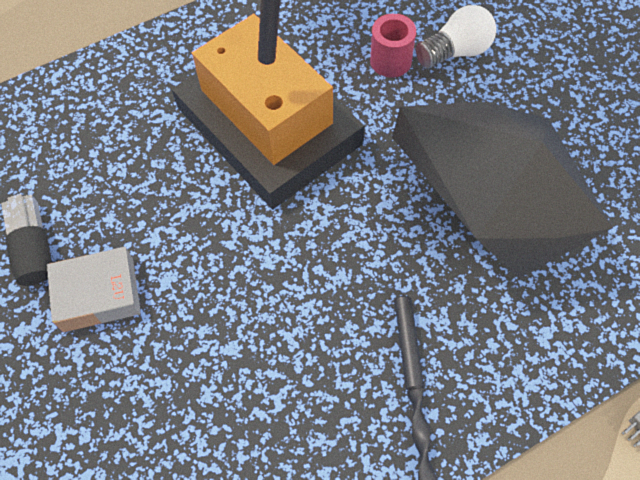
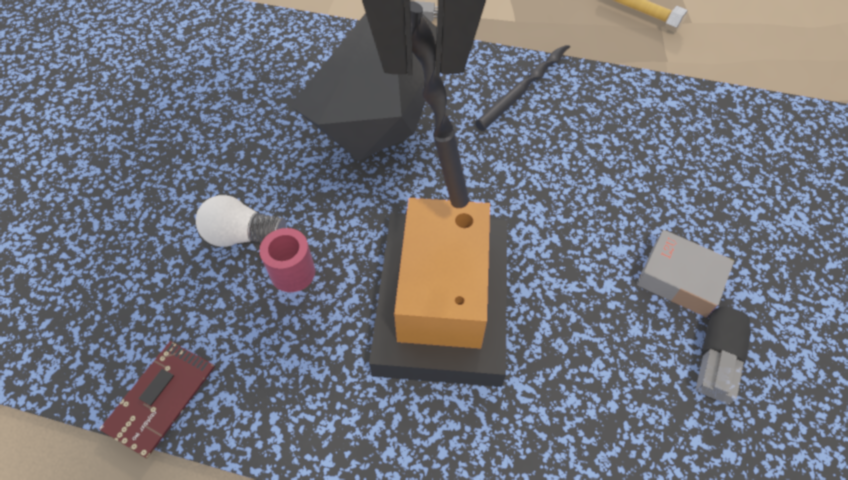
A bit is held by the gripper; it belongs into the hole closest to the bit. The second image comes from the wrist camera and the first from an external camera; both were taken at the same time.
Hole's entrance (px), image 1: x=273, y=102
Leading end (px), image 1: x=266, y=60
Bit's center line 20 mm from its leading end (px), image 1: x=269, y=12
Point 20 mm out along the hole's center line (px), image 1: x=269, y=65
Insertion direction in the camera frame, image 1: [0.02, 0.45, 0.90]
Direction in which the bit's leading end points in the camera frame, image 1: [-0.12, 0.56, 0.82]
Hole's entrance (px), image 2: x=464, y=220
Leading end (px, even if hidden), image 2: x=460, y=201
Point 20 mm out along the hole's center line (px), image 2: x=467, y=186
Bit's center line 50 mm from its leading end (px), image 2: x=433, y=89
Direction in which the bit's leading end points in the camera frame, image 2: [0.19, 0.53, 0.82]
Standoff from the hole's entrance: 17.2 mm
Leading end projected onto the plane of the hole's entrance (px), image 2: x=457, y=231
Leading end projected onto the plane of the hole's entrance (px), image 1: x=270, y=91
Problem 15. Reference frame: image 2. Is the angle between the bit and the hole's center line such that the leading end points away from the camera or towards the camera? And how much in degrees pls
Away, 1 deg
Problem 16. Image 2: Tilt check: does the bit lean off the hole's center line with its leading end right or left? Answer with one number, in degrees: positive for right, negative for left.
+11
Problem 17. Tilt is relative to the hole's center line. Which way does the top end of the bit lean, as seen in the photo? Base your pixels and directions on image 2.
Left
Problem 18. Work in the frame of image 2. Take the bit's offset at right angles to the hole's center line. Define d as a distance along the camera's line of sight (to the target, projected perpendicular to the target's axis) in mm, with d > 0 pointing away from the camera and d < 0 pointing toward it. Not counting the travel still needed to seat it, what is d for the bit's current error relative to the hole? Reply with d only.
-4.7
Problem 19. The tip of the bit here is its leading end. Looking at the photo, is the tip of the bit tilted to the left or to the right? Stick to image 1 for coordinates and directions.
To the left.
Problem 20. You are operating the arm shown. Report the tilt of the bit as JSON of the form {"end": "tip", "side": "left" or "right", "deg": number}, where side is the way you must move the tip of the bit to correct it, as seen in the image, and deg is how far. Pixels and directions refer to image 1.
{"end": "tip", "side": "right", "deg": 9}
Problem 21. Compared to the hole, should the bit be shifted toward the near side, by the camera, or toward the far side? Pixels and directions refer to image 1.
Toward the near side, 5.1 mm.
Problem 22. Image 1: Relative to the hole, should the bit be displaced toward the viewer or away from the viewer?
Toward the viewer
